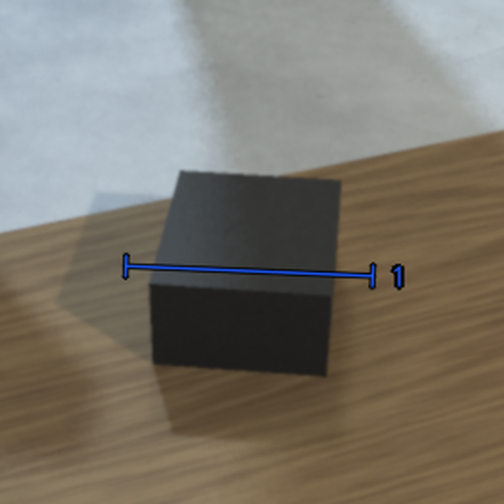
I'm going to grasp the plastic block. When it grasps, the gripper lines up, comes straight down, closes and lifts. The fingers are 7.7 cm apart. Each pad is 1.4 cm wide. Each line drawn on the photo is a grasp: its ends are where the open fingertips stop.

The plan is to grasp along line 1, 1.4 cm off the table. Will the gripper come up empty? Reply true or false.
false
